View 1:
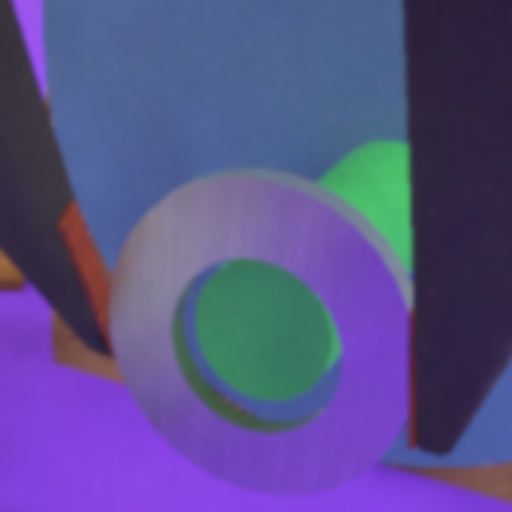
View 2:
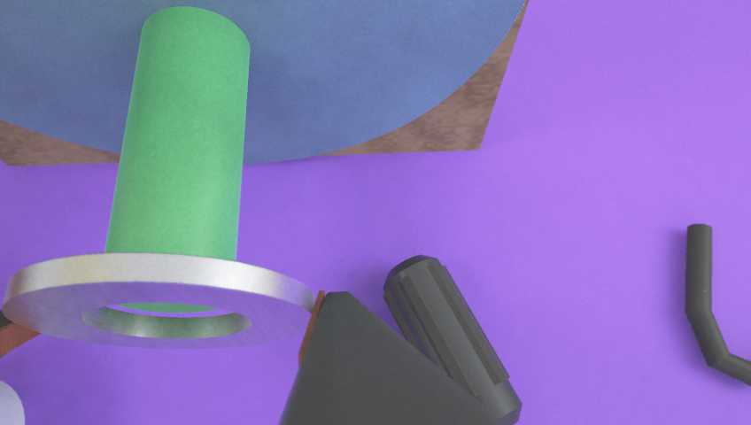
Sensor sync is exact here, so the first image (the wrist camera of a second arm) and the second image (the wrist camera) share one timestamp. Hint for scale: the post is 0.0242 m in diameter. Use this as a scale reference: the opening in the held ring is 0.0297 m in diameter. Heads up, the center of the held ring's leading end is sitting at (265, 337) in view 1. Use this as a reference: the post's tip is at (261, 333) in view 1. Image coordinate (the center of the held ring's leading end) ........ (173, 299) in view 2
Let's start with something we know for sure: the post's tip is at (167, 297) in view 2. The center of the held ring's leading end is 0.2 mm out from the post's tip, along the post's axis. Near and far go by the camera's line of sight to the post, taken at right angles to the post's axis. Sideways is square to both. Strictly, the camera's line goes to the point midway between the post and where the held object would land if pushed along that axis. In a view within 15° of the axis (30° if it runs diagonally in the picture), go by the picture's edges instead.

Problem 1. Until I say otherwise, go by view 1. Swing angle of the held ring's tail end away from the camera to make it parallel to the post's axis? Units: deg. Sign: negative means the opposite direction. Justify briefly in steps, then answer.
If it were straight, the held ring would be seen about 34° from end-on
It's seen about 34° from end-on
Its tail end leans 34 - 34 = 0°
Answer: 0

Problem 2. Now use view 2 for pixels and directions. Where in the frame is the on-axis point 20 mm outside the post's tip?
(155, 409)

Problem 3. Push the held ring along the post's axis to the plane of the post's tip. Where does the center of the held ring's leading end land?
(173, 298)

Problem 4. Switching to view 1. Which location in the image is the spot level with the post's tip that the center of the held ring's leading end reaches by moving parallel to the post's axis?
(266, 337)
